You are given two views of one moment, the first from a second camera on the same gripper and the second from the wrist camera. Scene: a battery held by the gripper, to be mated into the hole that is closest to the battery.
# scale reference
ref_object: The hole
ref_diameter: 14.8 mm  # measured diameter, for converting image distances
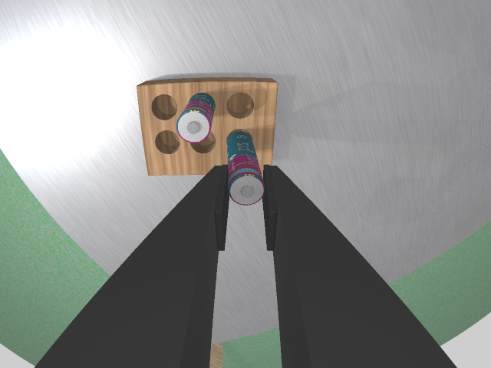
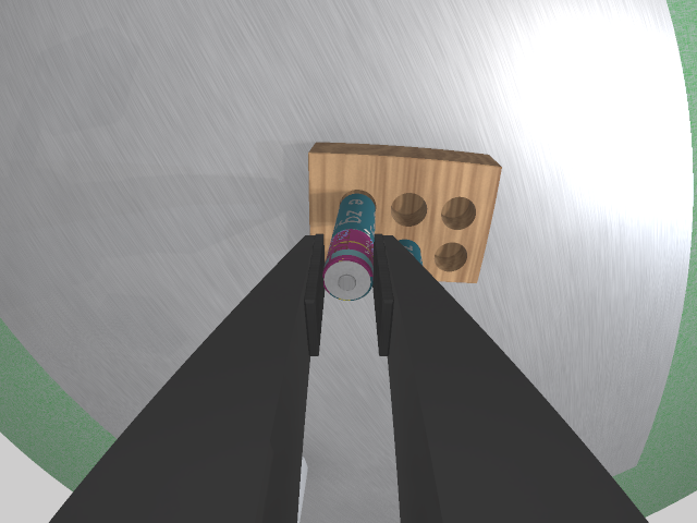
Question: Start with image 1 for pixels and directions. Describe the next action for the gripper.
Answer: It's lined up and straight, so guide it straight in.
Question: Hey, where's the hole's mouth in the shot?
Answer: (239, 141)
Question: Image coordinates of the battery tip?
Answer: (239, 143)
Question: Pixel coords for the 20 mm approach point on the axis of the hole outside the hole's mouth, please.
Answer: (241, 155)
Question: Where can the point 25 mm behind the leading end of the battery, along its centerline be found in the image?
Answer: (242, 162)
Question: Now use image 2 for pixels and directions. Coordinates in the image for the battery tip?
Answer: (357, 210)
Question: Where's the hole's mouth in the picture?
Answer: (357, 206)
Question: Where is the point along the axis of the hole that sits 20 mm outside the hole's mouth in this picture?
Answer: (355, 228)
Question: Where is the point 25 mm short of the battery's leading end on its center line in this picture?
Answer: (353, 239)
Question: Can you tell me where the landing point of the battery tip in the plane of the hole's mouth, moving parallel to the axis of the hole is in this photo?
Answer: (357, 207)
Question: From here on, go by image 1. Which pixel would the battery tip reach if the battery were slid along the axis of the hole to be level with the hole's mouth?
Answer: (239, 141)
